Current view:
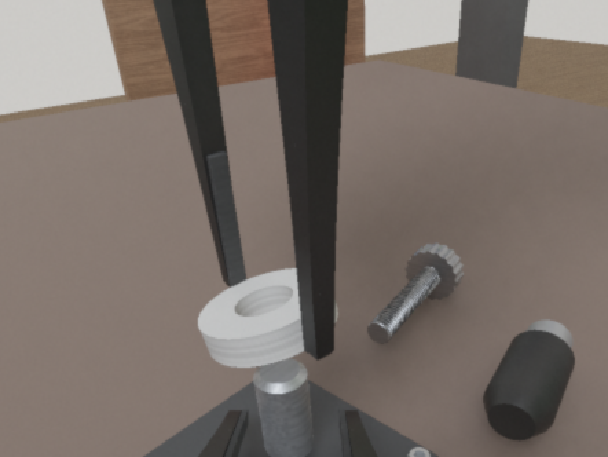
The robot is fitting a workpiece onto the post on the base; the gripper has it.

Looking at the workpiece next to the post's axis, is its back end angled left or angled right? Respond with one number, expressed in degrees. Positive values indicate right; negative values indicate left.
-11
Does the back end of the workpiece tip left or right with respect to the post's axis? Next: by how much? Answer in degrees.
Left, 11 degrees
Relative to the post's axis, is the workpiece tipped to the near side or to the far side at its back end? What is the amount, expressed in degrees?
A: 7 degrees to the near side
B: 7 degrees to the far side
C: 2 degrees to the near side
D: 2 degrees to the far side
B
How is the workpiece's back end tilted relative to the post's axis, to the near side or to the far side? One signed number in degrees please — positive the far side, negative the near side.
7
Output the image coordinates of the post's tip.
[279, 369]
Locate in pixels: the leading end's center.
[273, 328]
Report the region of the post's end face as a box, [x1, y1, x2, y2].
[259, 357, 299, 383]
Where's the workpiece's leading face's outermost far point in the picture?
[271, 299]
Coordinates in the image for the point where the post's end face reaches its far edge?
[278, 357]
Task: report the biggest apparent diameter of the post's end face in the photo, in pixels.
41 px
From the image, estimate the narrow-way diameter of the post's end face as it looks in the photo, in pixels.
26 px
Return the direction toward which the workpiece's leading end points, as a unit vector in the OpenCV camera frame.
[0.26, 0.85, 0.46]
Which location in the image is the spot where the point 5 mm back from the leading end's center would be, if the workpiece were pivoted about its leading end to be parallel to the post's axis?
[271, 312]
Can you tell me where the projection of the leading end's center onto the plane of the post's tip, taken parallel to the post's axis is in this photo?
[279, 370]
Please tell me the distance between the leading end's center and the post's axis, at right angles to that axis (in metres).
0.0002 m
